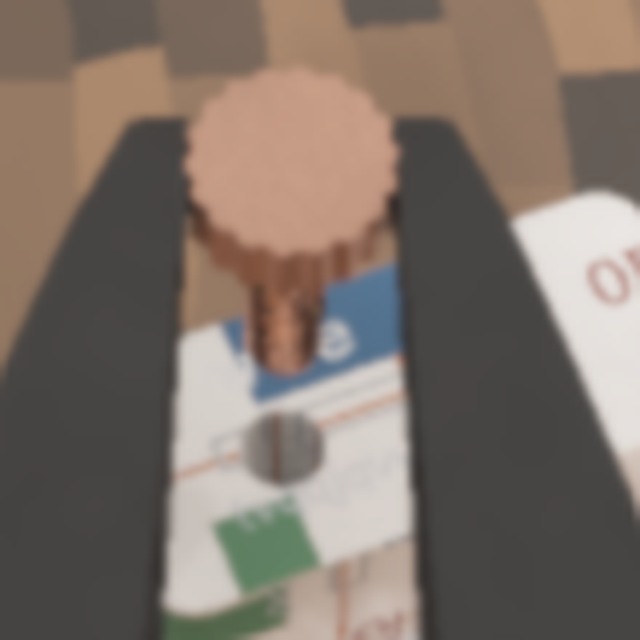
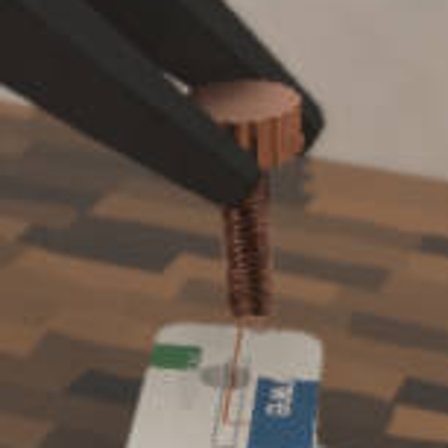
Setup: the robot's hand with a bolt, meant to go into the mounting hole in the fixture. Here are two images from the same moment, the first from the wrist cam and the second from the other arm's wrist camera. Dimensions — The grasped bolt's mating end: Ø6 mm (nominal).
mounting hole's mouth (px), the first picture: (282, 447)
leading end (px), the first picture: (283, 341)
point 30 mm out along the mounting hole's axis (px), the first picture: (282, 231)
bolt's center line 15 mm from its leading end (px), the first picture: (287, 245)
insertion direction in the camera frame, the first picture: [0.00, 0.67, 0.75]
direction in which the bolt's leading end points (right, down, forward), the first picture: [-0.02, 0.60, 0.80]
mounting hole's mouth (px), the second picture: (226, 376)
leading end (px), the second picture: (250, 311)
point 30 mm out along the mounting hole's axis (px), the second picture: (233, 156)
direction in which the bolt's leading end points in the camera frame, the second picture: [0.02, 0.82, 0.57]
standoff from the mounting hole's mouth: 10.3 mm
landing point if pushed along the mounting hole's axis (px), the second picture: (247, 383)
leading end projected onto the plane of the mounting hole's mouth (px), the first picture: (283, 411)
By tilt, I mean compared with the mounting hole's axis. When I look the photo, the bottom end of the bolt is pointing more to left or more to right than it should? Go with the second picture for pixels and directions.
right
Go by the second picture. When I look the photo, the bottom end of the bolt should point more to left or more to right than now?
left
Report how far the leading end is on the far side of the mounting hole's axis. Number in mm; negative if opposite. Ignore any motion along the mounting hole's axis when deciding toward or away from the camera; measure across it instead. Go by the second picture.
-1.4
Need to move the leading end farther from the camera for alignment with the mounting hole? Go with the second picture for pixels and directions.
yes
